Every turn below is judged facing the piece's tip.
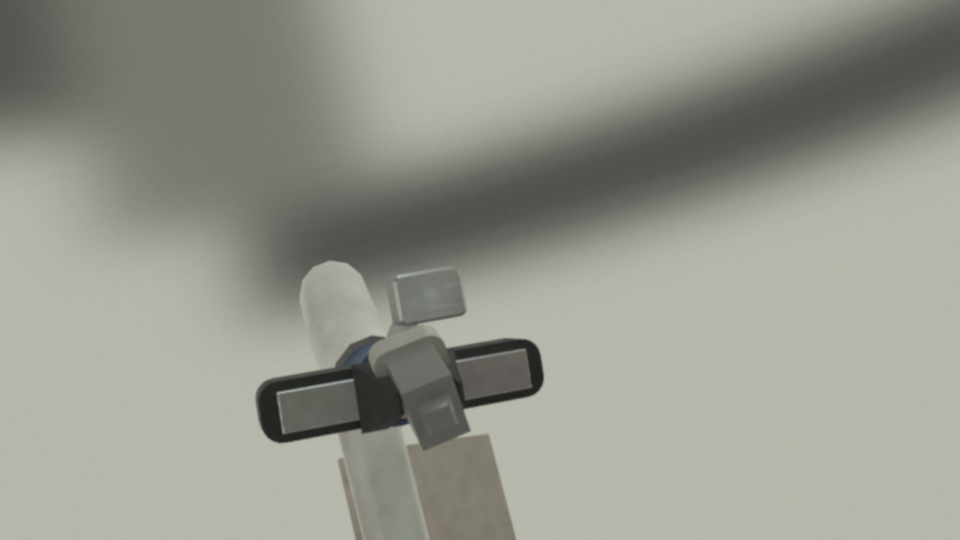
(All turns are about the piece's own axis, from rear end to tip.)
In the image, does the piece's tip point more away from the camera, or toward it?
toward
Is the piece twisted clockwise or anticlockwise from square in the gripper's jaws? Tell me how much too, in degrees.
anticlockwise, 14 deg
